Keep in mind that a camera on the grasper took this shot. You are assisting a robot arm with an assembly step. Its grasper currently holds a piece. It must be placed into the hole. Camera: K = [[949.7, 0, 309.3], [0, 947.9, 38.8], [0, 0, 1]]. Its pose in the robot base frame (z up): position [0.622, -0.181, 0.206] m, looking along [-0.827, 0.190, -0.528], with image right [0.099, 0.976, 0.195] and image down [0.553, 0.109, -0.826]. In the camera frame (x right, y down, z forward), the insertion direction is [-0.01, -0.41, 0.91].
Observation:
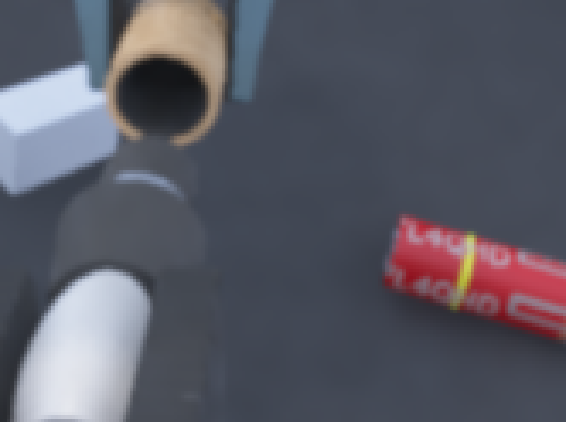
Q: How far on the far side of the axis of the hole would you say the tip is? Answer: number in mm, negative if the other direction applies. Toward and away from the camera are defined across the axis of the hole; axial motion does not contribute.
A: 4.8

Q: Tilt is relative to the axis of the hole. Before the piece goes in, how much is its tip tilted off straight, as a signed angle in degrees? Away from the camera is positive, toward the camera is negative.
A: +3°

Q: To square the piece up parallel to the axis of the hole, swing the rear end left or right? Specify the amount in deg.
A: right, 1°

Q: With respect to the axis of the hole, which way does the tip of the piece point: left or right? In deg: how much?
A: right, 1°

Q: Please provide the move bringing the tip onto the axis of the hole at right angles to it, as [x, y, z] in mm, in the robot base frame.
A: [-0.9, -1.1, 4.8]

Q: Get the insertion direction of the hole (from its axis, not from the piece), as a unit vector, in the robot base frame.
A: [-0.98, 0.12, -0.15]

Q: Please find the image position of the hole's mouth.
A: (161, 97)

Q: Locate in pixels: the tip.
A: (151, 174)

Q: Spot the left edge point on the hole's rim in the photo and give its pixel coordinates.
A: (114, 85)

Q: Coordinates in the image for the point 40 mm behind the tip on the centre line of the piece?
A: (100, 349)

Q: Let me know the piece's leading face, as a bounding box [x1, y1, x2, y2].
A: [108, 136, 195, 212]

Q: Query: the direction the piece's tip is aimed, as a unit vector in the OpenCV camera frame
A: [-0.01, -0.36, 0.93]

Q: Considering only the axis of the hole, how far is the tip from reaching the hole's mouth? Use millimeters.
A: 15.5 mm
